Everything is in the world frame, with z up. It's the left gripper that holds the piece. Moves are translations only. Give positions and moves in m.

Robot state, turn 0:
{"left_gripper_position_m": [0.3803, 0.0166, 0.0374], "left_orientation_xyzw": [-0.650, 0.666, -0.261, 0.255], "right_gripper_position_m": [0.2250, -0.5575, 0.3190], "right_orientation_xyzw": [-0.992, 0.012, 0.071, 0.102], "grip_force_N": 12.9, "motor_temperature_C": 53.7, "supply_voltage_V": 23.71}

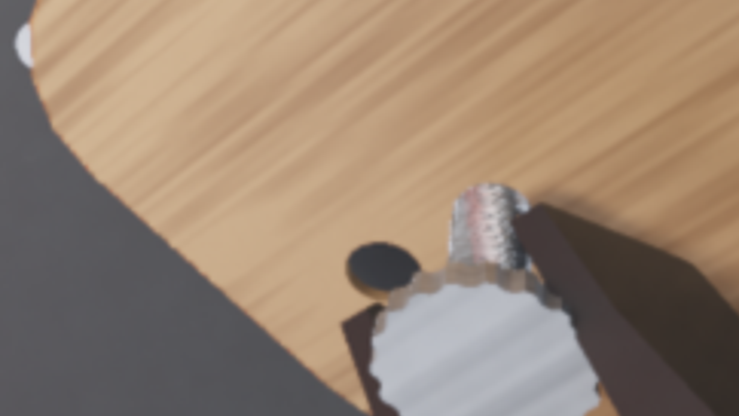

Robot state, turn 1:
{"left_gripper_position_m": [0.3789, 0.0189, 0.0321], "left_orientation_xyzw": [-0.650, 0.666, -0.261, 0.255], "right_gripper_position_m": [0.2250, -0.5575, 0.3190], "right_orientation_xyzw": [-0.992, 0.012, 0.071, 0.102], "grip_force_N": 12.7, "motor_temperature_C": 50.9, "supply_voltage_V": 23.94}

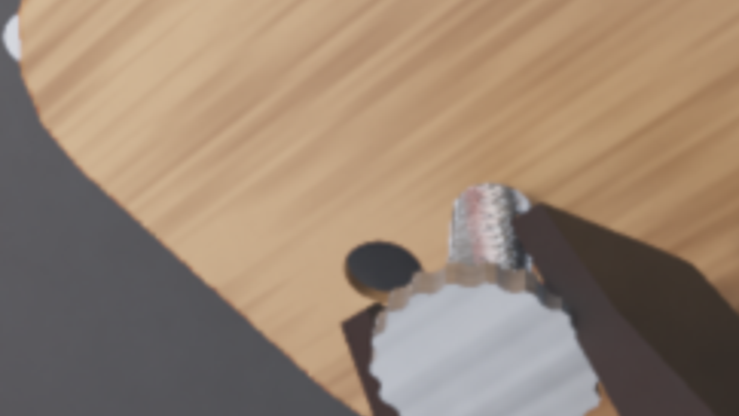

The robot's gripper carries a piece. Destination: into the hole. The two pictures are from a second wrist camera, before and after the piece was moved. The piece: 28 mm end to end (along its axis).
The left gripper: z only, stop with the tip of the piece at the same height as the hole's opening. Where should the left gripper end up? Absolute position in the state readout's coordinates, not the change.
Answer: [0.3789, 0.0189, 0.0318]
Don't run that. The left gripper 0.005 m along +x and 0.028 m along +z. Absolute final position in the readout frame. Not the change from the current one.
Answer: [0.3839, 0.0189, 0.0601]
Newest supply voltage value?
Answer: 23.94 V
